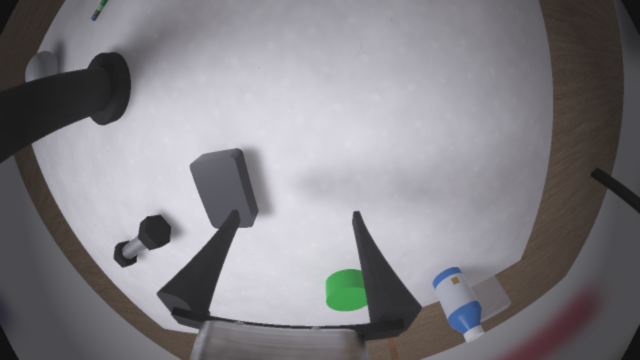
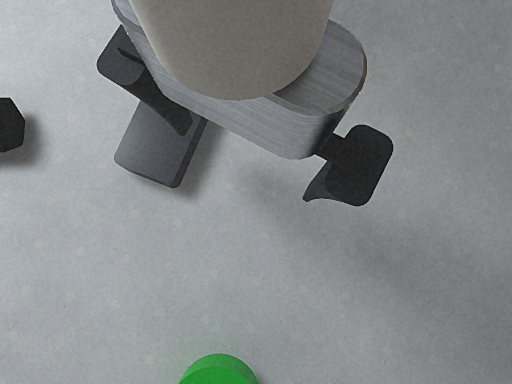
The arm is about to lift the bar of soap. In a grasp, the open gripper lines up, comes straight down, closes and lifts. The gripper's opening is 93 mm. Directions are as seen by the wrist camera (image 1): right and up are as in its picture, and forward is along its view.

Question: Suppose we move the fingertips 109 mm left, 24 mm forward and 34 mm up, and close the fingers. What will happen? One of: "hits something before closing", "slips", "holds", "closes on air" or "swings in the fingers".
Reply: hits something before closing
